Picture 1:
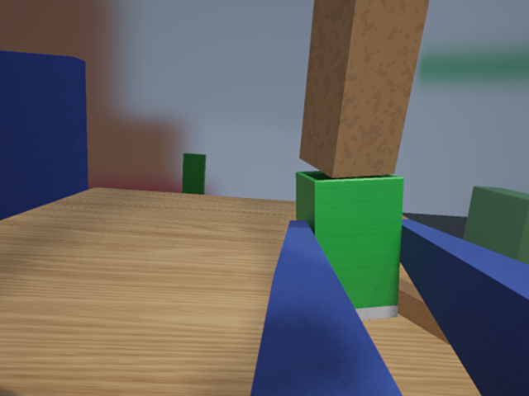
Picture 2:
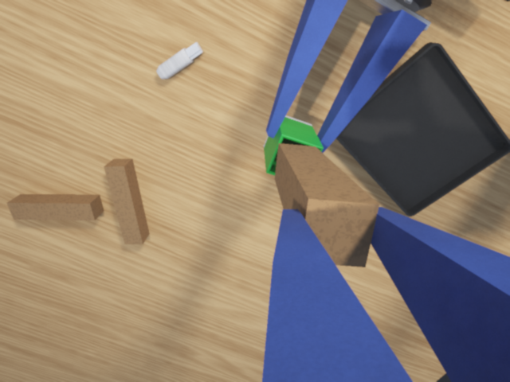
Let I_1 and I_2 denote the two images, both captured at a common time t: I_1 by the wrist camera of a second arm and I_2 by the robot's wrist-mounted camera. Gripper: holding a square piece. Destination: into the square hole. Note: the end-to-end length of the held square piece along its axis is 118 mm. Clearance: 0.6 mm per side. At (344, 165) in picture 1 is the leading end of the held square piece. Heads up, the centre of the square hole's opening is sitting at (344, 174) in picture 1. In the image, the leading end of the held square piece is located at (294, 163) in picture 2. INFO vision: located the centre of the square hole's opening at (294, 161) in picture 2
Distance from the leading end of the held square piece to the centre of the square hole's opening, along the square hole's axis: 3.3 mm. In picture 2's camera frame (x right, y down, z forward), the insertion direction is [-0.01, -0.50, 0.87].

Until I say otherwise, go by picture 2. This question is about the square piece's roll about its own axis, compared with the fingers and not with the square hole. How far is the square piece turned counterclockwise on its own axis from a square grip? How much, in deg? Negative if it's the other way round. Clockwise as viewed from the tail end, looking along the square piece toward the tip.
-6
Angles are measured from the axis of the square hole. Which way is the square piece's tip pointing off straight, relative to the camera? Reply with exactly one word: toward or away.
away
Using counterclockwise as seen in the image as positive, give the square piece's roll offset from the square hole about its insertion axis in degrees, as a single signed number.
14
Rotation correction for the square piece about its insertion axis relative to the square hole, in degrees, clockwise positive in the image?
+14
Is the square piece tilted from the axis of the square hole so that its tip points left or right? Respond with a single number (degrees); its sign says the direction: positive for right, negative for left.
-4
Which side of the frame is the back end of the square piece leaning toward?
Right
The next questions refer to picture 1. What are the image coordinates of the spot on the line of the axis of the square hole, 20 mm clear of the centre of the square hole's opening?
(345, 121)
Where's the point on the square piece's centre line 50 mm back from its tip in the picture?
(365, 22)
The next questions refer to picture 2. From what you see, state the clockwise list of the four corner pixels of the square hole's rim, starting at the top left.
(283, 138), (319, 150), (304, 182), (269, 171)
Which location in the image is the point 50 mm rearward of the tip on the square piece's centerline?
(306, 182)
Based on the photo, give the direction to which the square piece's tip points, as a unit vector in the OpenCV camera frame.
[-0.02, -0.31, 0.95]
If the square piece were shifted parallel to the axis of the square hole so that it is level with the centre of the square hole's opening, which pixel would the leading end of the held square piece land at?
(294, 161)
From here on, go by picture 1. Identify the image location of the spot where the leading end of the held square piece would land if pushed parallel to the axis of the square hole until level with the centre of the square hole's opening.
(344, 174)
